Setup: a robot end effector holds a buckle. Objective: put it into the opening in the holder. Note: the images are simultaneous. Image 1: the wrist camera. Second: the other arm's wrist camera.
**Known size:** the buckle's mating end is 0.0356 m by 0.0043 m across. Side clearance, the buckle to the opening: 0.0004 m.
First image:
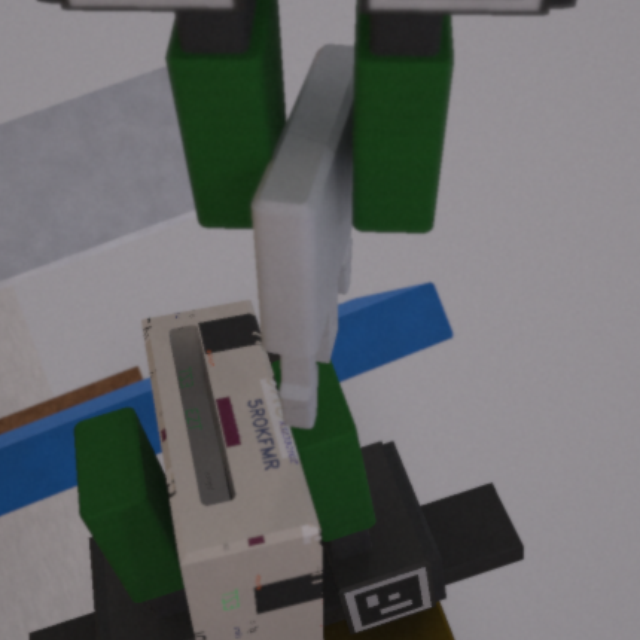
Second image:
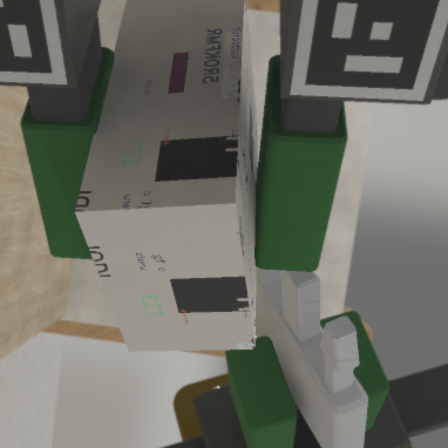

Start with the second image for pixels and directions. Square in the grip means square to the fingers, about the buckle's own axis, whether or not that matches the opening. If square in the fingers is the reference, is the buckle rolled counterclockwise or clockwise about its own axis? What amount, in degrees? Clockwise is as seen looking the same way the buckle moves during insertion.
8° clockwise
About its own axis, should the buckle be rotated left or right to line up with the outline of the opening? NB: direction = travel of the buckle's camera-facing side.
left
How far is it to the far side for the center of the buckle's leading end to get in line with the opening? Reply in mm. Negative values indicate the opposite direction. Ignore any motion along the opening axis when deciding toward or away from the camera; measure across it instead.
3.4
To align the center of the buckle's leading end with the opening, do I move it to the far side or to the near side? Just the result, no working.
far side
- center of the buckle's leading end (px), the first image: (319, 346)
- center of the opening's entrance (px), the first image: (199, 406)
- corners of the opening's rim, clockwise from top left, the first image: (167, 329), (197, 323), (236, 499), (201, 507)
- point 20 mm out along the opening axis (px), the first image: (185, 312)
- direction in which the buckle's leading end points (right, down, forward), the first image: [0.02, 0.76, 0.65]
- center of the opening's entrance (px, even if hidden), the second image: (183, 243)
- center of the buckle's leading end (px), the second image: (299, 268)
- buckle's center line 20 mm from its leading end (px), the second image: (301, 333)
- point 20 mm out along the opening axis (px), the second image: (199, 311)
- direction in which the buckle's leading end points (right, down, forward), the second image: [-0.15, -0.63, -0.76]
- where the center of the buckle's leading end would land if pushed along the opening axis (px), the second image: (298, 242)
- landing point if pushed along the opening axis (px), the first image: (320, 377)
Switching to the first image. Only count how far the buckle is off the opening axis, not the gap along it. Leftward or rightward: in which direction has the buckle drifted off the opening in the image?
Rightward
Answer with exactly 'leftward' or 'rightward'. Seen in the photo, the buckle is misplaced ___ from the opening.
rightward
